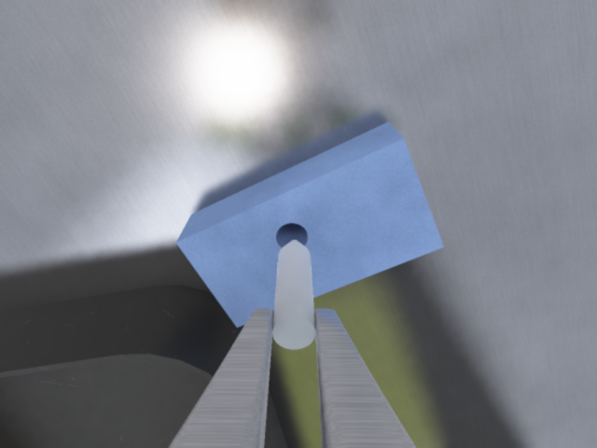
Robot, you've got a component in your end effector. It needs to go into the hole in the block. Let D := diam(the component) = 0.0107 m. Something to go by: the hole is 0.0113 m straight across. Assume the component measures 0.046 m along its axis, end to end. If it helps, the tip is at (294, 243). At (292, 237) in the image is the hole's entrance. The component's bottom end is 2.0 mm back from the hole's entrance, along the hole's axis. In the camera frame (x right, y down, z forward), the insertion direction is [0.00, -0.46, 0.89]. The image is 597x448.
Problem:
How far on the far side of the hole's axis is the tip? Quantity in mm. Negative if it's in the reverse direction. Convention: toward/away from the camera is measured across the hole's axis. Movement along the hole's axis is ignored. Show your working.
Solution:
Tip at (294, 243), hole at (292, 237)
Gap along the axis ≈ 2.0 mm
Pushed straight in, it lands at (294, 240)
Its miss has a component of 2.7 px further from the camera
Scale that way ≈ 2.49 px/mm
Offset = 2.7 / 2.49 = 1.1 mm
Answer: 1.1
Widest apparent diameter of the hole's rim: 32 px
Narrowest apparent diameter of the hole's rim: 28 px
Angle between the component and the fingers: 0°
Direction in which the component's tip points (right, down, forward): [0.00, -0.46, 0.89]
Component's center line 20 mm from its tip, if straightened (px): (294, 275)
